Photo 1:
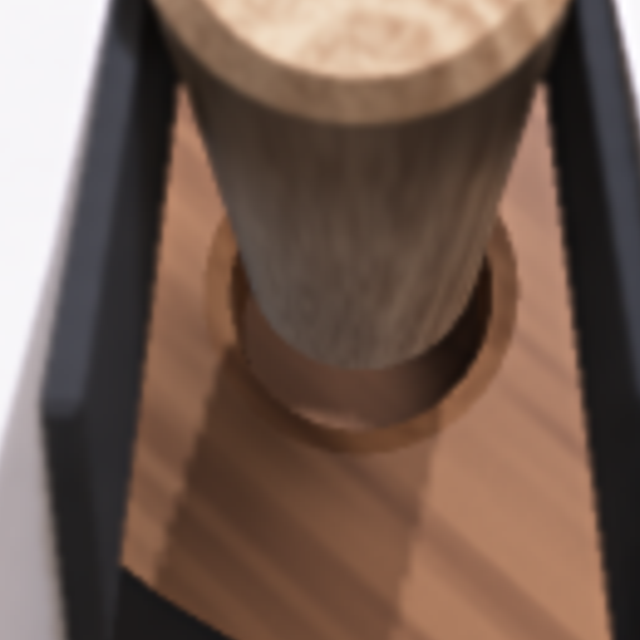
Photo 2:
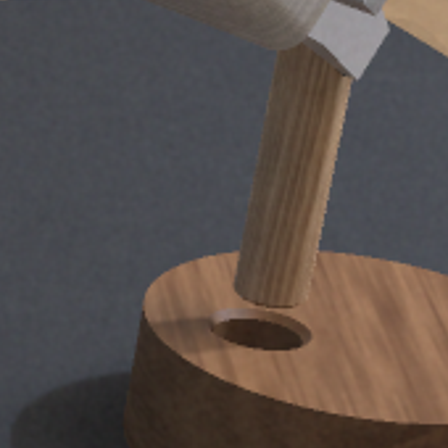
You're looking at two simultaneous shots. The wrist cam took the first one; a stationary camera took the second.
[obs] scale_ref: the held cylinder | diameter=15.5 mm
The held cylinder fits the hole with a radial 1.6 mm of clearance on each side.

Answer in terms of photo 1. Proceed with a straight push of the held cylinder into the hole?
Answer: Not yet. Shift the held cylinder 1.2 mm down in the image. Then guide it straight in.
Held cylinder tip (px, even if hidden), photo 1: (362, 251)
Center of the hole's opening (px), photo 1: (361, 286)
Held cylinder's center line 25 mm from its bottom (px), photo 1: (362, 173)
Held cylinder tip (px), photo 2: (269, 296)
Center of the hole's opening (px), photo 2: (259, 329)
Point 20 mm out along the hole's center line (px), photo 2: (276, 240)
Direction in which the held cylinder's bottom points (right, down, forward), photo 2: [-0.07, 0.87, 0.49]
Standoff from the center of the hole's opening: 7.2 mm
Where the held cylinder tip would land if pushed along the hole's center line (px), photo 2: (263, 328)
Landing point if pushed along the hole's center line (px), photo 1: (362, 268)

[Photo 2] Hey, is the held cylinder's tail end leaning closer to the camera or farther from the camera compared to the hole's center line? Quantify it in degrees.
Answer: 0.1 degrees farther
